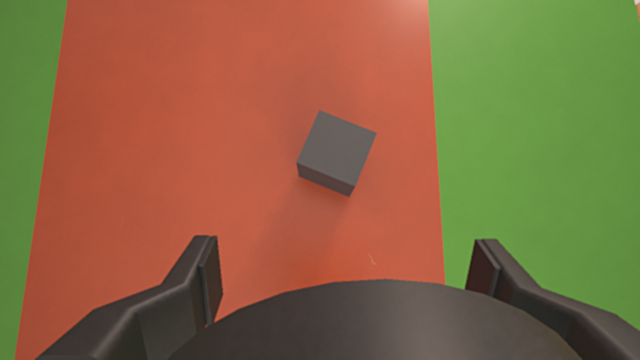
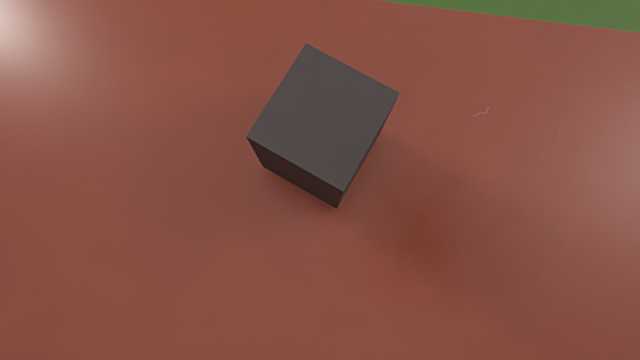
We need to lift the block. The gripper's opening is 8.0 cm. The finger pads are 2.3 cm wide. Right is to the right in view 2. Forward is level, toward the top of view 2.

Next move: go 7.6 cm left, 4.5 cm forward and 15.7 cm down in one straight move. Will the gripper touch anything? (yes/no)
yes
